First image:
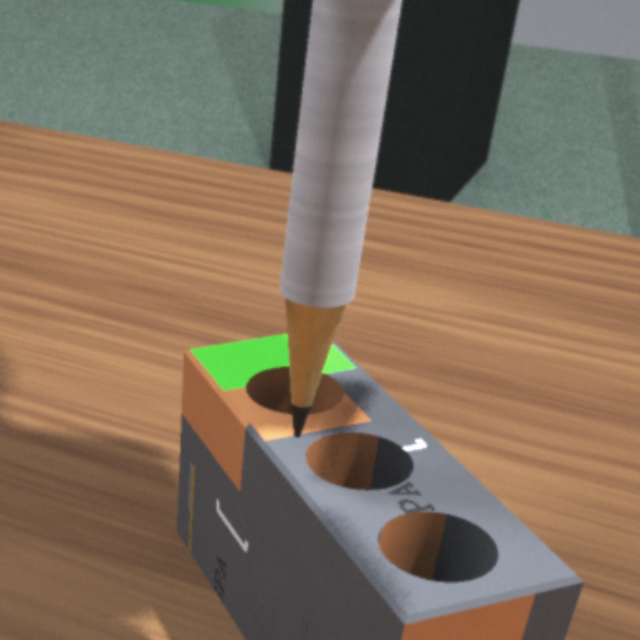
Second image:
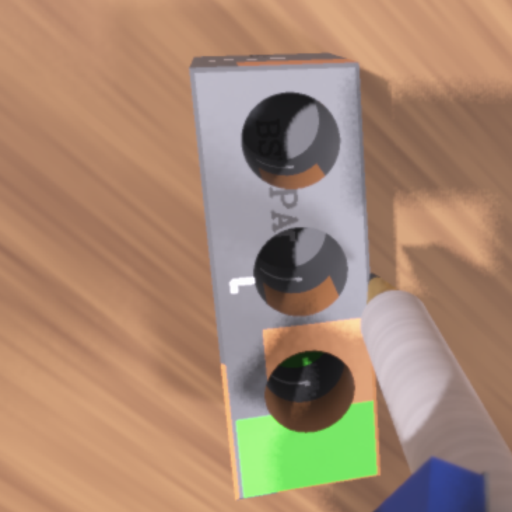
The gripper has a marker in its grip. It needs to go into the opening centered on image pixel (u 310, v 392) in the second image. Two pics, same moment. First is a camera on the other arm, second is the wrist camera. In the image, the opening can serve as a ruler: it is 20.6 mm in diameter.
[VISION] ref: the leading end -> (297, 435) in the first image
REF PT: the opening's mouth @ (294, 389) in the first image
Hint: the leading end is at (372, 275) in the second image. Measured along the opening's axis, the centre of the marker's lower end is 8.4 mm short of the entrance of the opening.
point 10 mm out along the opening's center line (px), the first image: (299, 346)
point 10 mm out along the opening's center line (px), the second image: (315, 411)
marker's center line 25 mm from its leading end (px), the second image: (391, 317)
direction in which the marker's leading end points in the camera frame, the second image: [-0.26, -0.28, 0.92]
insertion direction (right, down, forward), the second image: [-0.29, -0.26, 0.92]
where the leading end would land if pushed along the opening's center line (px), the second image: (365, 264)
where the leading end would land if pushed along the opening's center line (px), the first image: (292, 473)

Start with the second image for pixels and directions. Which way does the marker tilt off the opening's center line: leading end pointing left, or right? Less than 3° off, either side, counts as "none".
none

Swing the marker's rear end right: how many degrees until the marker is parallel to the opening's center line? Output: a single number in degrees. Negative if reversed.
2

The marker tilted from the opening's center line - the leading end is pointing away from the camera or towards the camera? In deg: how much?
1° towards

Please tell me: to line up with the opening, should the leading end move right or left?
left

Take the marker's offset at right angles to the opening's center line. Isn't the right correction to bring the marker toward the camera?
No

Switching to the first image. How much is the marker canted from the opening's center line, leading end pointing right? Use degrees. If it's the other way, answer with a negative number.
-1

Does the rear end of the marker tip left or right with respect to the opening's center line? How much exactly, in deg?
1° right
